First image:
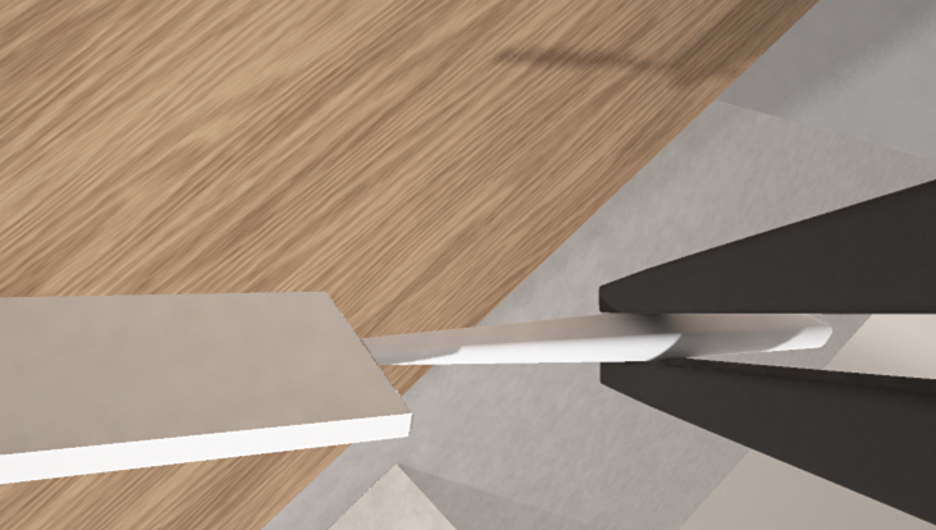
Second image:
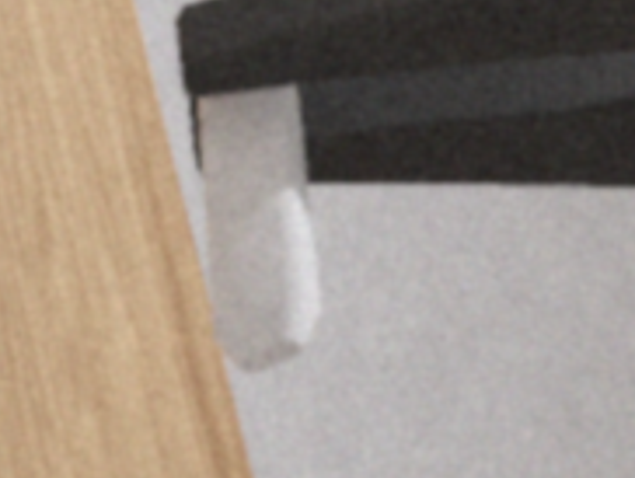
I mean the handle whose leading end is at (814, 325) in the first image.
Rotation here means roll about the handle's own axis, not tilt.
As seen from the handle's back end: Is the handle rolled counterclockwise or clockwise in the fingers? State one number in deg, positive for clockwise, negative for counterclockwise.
24
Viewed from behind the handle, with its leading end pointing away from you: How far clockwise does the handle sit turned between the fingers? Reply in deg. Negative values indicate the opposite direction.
24
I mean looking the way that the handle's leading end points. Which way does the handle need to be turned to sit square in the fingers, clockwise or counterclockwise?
Counterclockwise
